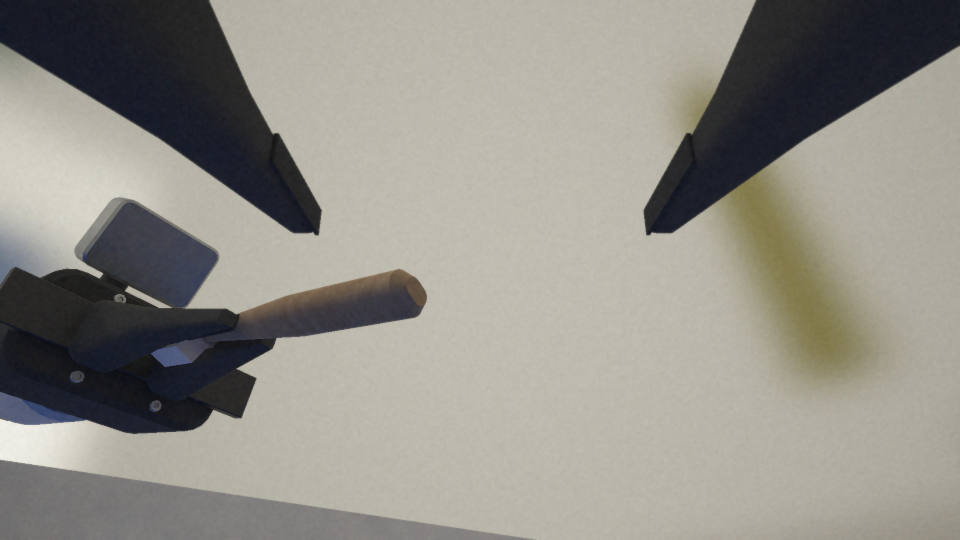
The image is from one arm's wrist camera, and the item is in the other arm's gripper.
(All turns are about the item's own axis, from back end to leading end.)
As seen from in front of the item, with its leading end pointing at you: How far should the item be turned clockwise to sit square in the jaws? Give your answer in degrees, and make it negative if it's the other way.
-21
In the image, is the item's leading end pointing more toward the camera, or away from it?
toward
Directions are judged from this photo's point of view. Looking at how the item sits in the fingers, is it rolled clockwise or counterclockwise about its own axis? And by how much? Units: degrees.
clockwise, 21°
